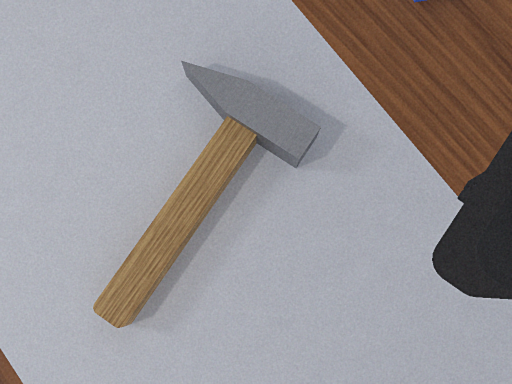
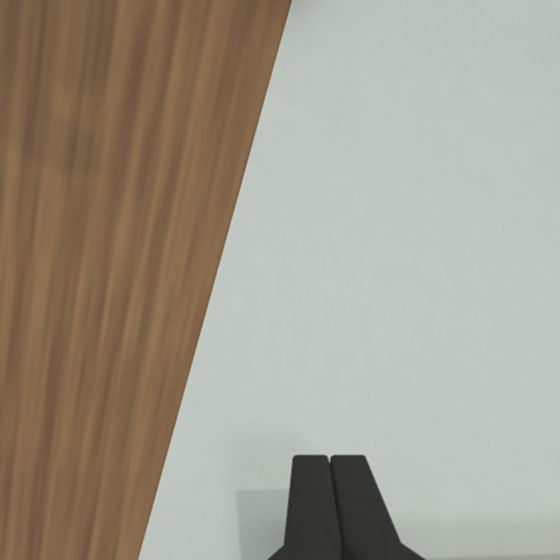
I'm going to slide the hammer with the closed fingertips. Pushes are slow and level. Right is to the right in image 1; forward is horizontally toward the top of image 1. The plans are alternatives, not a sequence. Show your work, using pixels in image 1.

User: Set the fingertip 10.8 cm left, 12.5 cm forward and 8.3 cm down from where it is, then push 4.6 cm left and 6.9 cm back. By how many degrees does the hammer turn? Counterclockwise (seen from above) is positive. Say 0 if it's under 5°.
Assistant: Center of mass: [250, 125]
Path: [281, 59] to [223, 142]
Looking along the push, its line passes 1.0 cm right of the center of mass.
Pushing on the right turns it counterclockwise.
Answer: 29

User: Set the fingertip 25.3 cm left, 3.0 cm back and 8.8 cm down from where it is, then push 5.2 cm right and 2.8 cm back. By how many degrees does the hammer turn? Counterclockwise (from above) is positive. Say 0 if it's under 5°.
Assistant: Center of mass: [250, 125]
Path: [91, 253] to [158, 291]
Looking along the push, its line passes 14.4 cm right of the center of mass.
Pushing on the right turns it counterclockwise.
Answer: 14

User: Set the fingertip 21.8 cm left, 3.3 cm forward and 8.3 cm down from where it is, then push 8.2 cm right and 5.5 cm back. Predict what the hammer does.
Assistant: Center of mass: [250, 125]
Path: [139, 171] to [245, 242]
Looking along the push, its line passes 7.8 cm right of the center of mass.
Pushing on the right turns it counterclockwise.
Answer: It slides, and turns counterclockwise by about 40° (seen from above).

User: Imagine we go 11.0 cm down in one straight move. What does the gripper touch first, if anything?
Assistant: Path of the gripper's tip: [470, 194] to [413, 218]
Height above the table: 9.5 cm to -1.5 cm
After 9.7 cm, a finger hits the table at [412, 213].
Answer: The table

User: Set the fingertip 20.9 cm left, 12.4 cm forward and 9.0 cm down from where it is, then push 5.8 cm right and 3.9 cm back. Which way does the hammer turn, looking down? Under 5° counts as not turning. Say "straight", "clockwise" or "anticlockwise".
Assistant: Center of mass: [250, 125]
Path: [156, 64] to [227, 109]
Looking along the push, its line passes 0.3 cm left of the center of mass.
The fingertip meets that side 74° from head-on, so it slides along it, and the force ends up left of the center of mass.
That turns it clockwise.
Answer: clockwise
